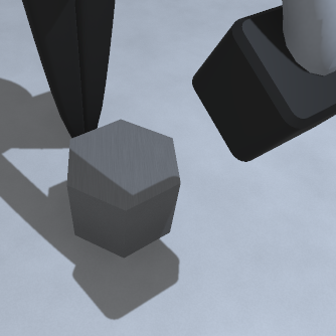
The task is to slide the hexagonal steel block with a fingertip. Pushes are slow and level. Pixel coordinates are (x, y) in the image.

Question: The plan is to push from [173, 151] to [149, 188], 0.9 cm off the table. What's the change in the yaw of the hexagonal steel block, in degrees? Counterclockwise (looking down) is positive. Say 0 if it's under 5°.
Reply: -12
